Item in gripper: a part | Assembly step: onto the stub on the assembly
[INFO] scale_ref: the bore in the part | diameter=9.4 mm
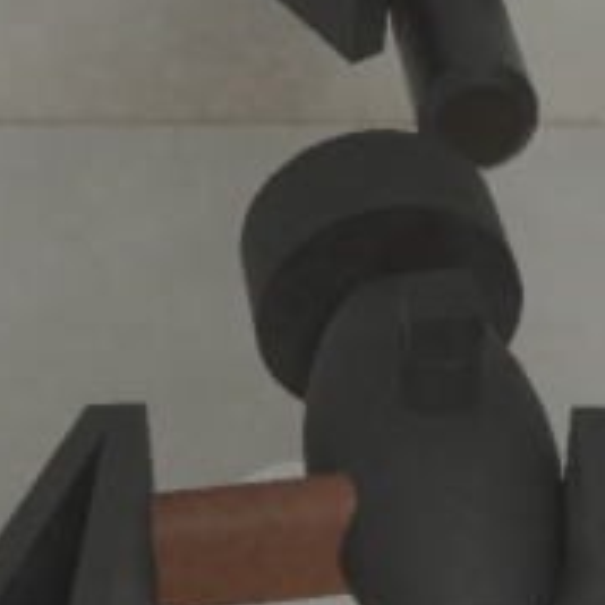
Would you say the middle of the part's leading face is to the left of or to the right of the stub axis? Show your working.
Leading end at (368, 237), stub at (480, 126)
Gap along the axis ≈ 12.0 mm
Pushed straight on, it lands at (350, 142)
Its miss has a component of 130.1 px to the left
Scale that way ≈ 14.2 px/mm
Offset = 130.1 / 14.2 = 9.2 mm
So: Left

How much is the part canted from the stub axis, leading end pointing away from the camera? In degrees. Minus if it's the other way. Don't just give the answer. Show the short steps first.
Leading end at (368, 237)
30 mm back along its center line: (460, 573)
If it were straight, that would be at (427, 550)
The difference has a component of 32.4 px further from the camera
At about 13.24 px/mm, that's 32.4 / 13.24 = 2.4 mm
Its tail end leans asin(2.4 / 30) = 5° that way, so its leading end points nearer to the camera
So: -5

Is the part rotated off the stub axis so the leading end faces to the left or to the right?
Left
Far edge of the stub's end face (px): (488, 165)
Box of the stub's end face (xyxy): [435, 85, 525, 166]
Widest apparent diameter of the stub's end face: 92 px
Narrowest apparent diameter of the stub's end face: 80 px
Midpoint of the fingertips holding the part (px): (359, 499)
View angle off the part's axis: 38 degrees
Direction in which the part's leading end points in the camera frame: [-0.19, -0.73, 0.65]
